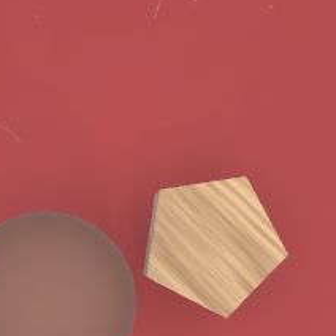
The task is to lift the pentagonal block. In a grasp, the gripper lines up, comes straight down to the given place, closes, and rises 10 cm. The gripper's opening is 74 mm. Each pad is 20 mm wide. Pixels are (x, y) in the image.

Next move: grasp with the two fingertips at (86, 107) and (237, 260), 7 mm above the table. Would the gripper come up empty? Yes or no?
Yes
